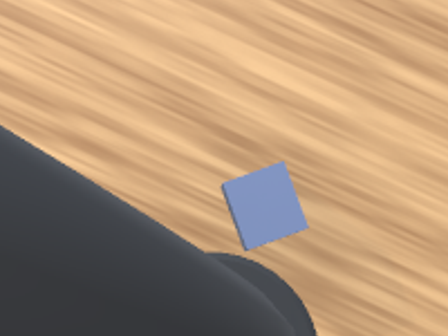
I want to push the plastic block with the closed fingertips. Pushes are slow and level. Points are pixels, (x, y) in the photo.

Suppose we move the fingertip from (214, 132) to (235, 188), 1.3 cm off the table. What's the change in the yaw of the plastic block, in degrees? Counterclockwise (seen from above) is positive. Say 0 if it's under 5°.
24
